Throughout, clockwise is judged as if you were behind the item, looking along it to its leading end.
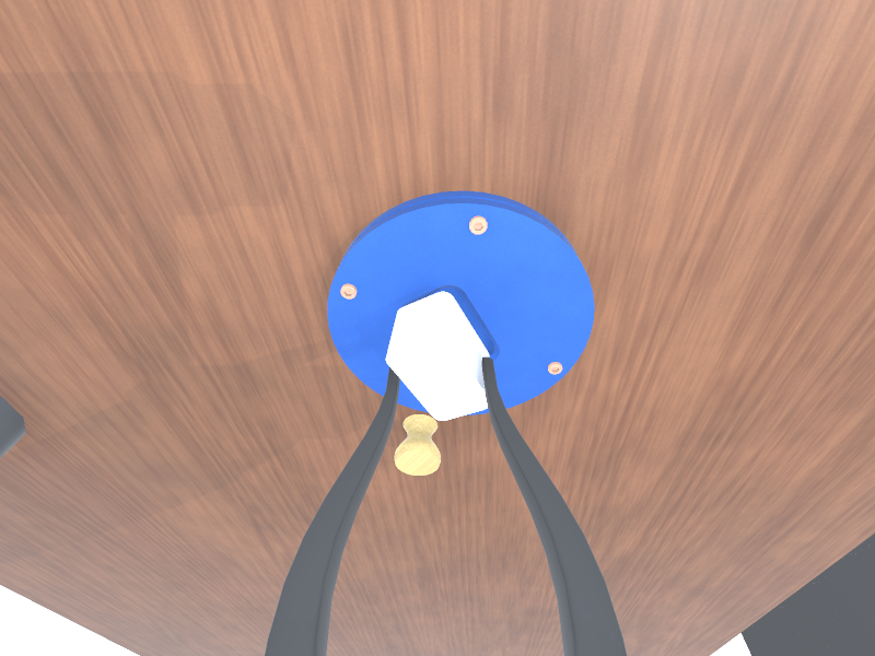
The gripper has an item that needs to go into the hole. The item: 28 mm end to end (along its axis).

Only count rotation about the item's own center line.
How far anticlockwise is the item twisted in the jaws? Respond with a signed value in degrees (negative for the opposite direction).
28
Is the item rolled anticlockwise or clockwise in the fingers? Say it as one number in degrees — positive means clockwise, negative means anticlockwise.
-28
